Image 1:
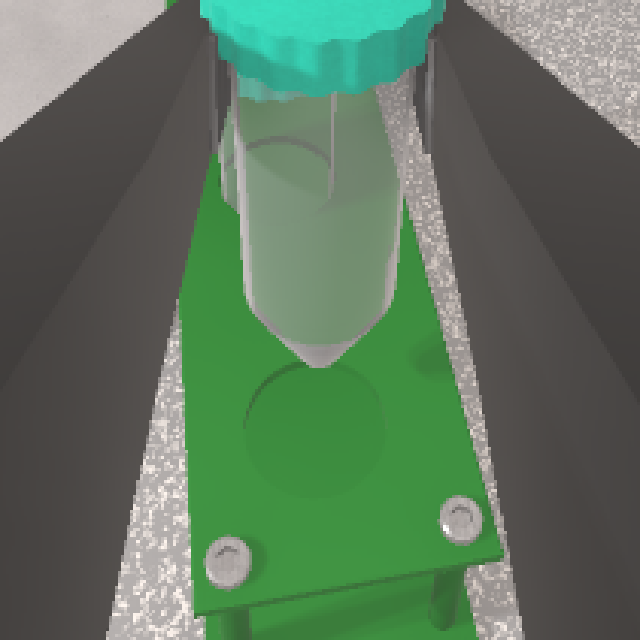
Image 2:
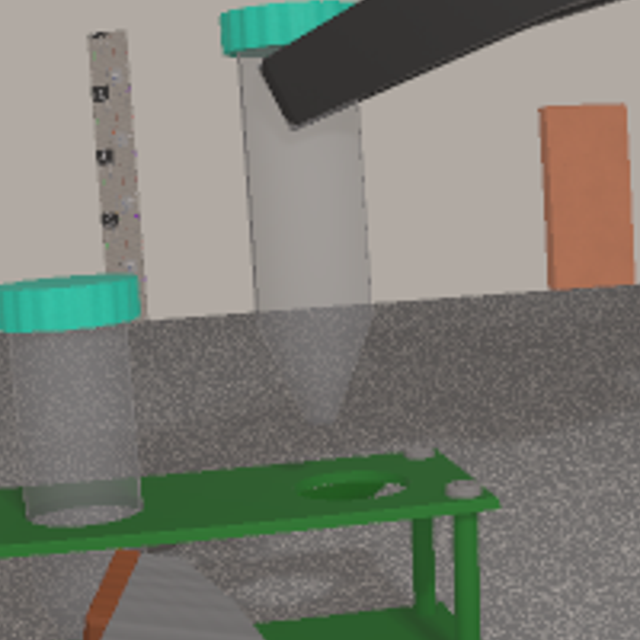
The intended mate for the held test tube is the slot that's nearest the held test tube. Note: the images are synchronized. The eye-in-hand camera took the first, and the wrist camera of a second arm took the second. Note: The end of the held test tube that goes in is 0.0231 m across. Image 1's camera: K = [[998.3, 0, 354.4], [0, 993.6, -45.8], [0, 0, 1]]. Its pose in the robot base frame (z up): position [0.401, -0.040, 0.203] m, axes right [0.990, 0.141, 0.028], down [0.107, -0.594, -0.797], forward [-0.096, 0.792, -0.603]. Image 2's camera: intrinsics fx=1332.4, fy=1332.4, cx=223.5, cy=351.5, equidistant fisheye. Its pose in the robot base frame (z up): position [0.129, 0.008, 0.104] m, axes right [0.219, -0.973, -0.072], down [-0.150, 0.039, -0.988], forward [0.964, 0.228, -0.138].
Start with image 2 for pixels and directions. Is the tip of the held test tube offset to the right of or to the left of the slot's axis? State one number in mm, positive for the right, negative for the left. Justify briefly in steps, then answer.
Tip at [320, 421], slot at [351, 485]
Gap along the axis ≈ 13.3 mm
Pushed straight in, it lands at [324, 486]
Its miss has a component of 26.5 px to the left
Scale that way ≈ 4.96 px/mm
Offset = 26.5 / 4.96 = 5.3 mm
=> -5.3
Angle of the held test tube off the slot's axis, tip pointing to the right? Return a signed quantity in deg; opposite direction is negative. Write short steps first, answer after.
Tip at [320, 421]
50 mm back along its center line: [304, 170]
If it were straight, that would be at [304, 170]
The difference has a component of 0.0 px to the left
At about 5.11 px/mm, that's 0.0 / 5.11 = 0.0 mm
Its rear end leans asin(0.0 / 50) = 0° that way
=> 0
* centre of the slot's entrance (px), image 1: [315, 425]
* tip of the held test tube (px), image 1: [319, 352]
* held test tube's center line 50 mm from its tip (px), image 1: [321, 145]
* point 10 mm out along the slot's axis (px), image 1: [315, 393]
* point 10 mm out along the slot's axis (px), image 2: [348, 436]
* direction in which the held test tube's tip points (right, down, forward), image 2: [0.07, 0.99, 0.14]
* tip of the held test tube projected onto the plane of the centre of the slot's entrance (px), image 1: [318, 394]
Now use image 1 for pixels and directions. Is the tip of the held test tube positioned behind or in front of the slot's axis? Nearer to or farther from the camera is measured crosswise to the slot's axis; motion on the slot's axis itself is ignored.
behind
